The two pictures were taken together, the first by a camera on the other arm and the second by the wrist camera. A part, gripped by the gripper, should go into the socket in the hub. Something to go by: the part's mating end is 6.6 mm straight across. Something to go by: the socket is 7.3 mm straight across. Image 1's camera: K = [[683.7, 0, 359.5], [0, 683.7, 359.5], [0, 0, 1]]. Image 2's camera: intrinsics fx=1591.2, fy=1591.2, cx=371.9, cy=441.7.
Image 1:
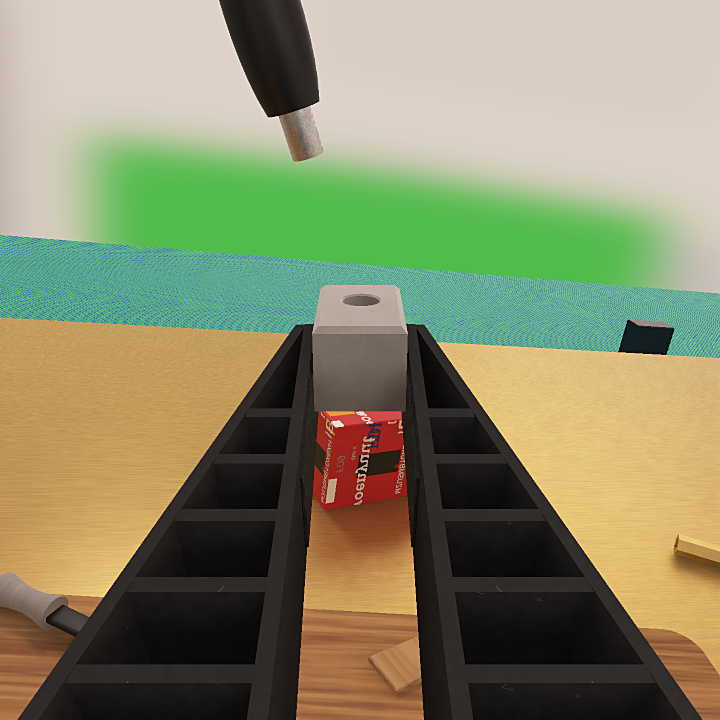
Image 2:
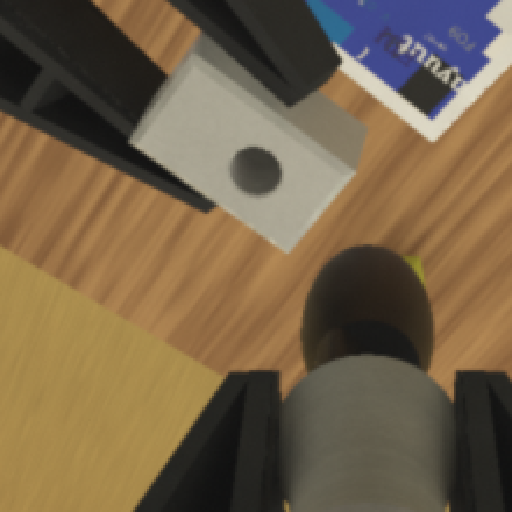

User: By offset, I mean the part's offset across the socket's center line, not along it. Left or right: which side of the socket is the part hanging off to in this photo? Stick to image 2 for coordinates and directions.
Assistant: right
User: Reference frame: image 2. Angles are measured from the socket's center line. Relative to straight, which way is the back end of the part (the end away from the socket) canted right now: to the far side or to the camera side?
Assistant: Camera side
